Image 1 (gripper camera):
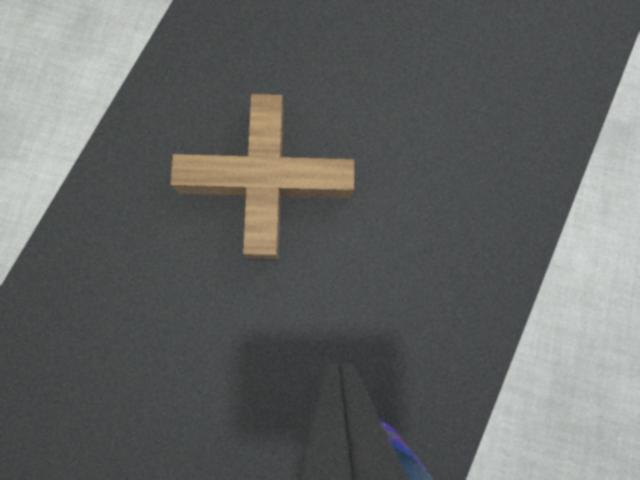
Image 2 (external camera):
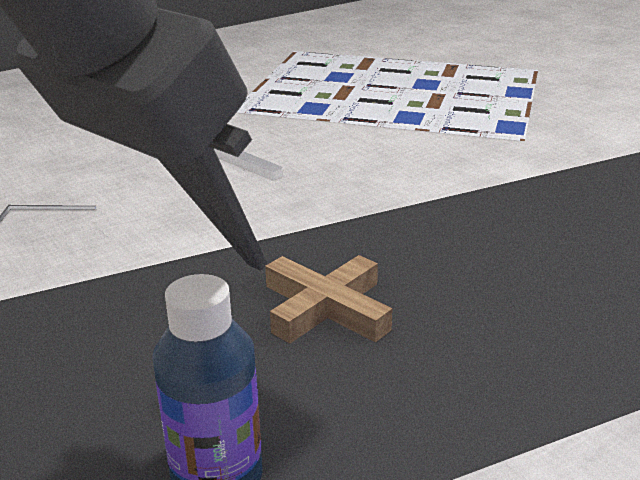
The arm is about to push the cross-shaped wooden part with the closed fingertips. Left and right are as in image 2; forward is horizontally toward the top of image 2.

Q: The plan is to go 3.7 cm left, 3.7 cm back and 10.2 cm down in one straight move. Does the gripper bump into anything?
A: Yes
